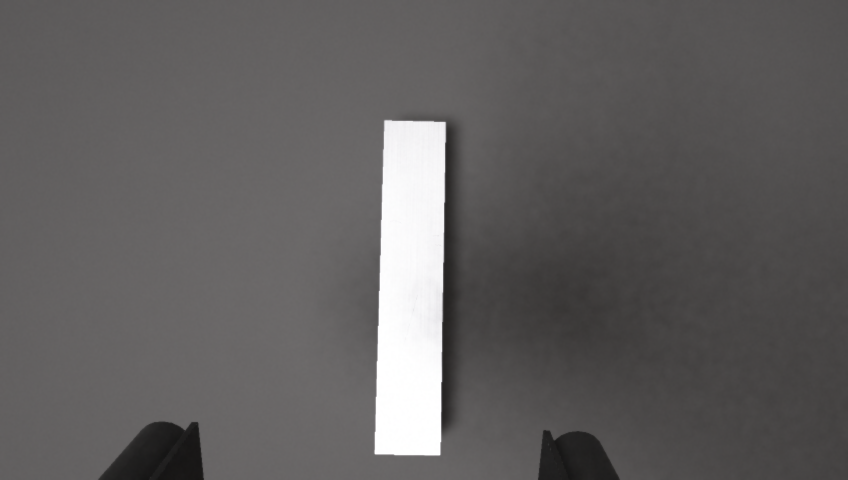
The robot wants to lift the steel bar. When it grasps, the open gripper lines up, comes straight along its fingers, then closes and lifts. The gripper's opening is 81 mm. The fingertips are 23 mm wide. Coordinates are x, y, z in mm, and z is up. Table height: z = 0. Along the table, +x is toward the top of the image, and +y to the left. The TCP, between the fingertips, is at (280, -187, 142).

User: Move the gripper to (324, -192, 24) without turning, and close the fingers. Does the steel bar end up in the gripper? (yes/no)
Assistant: yes

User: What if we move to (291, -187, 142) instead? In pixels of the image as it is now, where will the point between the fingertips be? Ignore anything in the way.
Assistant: (371, 418)
